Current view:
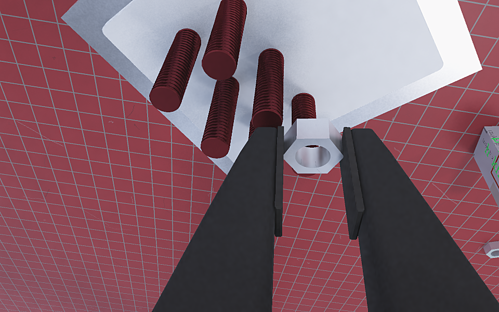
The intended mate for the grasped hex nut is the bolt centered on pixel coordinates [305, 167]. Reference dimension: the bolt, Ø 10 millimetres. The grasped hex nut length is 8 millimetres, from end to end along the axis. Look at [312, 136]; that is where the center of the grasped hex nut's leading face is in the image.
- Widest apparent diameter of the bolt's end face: 28 px
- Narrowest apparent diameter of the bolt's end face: 19 px
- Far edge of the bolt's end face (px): [306, 177]
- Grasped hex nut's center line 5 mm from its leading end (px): [312, 148]
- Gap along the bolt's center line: 1.0 mm
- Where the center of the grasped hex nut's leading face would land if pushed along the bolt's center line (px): [312, 134]
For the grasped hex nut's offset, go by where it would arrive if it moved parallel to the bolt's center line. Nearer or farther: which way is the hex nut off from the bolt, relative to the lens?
Nearer
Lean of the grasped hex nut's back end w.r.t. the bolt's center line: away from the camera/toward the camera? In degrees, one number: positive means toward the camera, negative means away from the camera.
-5
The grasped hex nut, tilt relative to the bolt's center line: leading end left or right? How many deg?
Right, 2°
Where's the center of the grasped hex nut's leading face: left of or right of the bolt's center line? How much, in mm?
Right, 2.6 mm
